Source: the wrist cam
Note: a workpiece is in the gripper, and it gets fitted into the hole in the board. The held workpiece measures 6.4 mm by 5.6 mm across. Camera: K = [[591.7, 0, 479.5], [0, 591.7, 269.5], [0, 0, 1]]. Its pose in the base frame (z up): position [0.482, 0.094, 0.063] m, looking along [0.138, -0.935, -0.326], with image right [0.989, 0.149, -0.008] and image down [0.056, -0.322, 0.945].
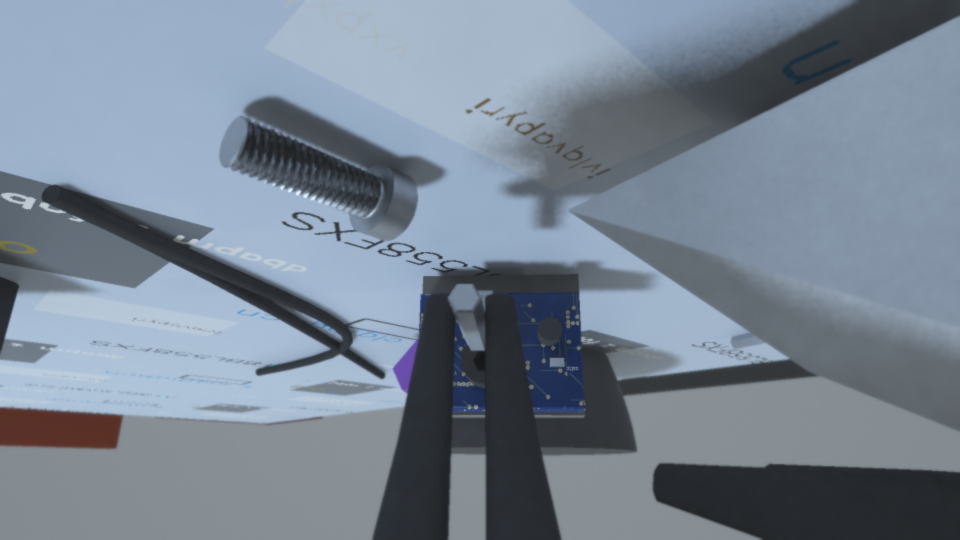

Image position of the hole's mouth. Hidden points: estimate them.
(484, 359)
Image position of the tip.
(477, 339)
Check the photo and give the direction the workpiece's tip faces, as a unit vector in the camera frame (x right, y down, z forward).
[0.07, 0.32, 0.94]
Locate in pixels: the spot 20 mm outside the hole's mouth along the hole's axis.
(480, 345)
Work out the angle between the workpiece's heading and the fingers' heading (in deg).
69°
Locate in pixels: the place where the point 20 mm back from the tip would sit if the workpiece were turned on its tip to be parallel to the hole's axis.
(471, 319)
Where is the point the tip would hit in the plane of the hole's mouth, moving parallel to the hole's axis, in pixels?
(484, 359)
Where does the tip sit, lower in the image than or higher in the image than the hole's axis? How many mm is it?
0 mm
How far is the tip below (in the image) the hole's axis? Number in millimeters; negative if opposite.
0
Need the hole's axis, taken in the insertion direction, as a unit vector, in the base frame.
[0.21, -0.98, 0.00]
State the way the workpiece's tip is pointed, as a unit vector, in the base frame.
[0.21, -0.98, 0.00]
